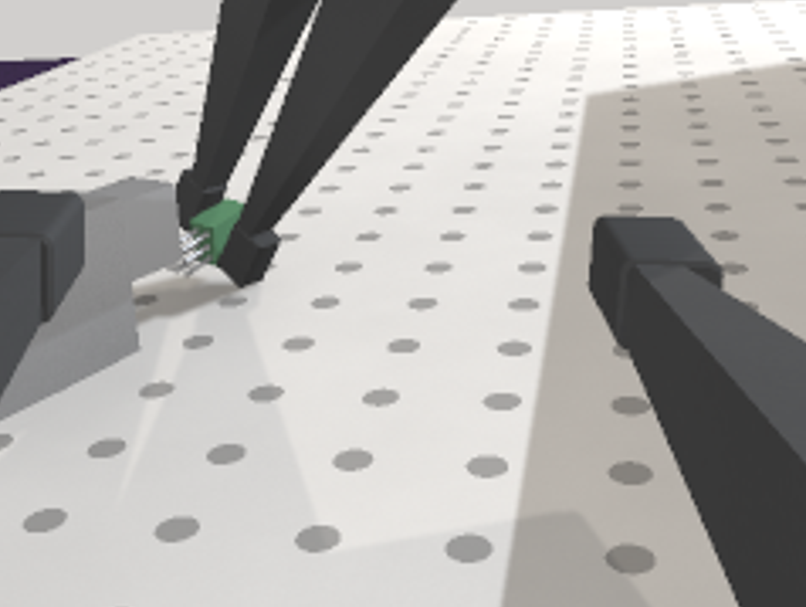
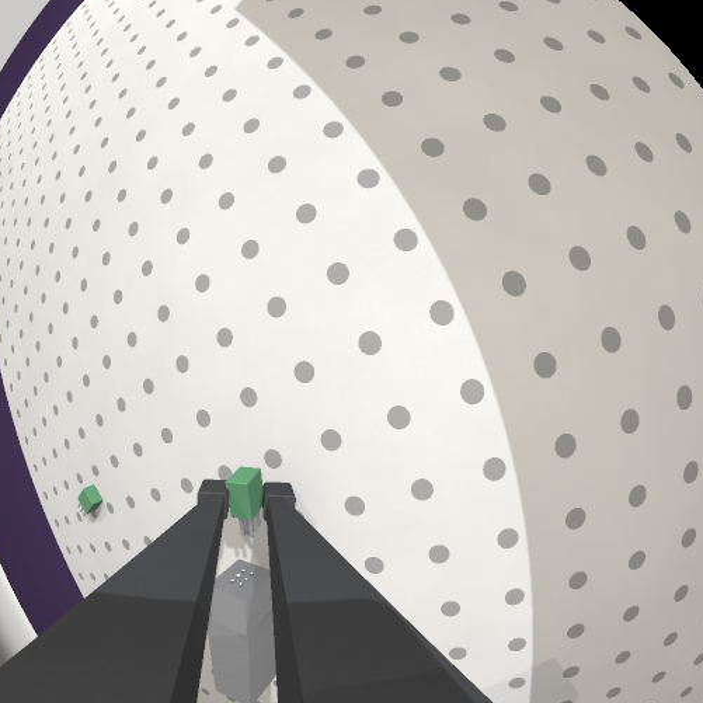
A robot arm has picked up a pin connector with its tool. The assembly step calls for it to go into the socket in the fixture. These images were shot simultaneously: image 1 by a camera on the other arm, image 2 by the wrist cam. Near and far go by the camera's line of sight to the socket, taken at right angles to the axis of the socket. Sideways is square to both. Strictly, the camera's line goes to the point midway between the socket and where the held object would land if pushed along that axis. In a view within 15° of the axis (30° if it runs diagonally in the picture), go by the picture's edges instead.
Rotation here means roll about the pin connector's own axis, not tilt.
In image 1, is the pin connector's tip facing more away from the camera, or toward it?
Toward
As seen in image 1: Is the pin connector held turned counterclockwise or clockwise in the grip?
Counterclockwise
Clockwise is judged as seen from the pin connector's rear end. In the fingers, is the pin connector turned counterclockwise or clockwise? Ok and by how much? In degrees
Clockwise, 23 deg
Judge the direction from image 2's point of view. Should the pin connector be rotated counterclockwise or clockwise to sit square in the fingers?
Counterclockwise
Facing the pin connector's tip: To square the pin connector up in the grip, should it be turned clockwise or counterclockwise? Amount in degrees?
Clockwise, 23 deg
